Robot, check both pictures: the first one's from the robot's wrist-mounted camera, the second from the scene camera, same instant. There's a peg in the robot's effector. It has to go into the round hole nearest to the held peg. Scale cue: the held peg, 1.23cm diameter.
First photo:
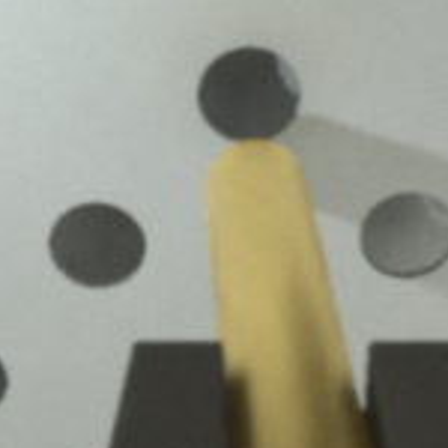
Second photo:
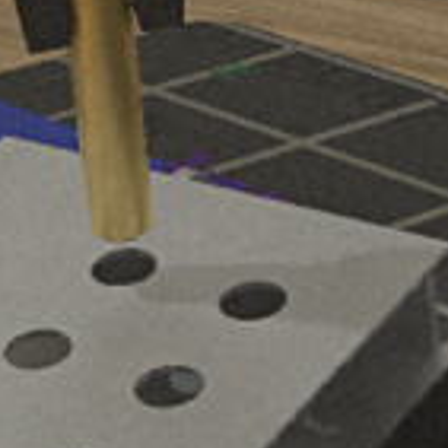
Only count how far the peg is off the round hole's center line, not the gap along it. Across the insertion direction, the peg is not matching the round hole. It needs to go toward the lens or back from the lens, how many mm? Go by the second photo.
Back from the lens, 5.9 mm.
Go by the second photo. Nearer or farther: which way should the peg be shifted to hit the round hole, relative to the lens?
Farther
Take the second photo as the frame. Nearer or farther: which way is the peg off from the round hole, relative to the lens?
Nearer
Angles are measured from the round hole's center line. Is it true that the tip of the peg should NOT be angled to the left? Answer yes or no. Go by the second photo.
yes
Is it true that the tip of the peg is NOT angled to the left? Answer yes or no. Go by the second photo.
no
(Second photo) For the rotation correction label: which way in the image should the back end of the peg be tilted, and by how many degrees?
Left, 2°
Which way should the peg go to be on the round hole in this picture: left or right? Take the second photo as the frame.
left
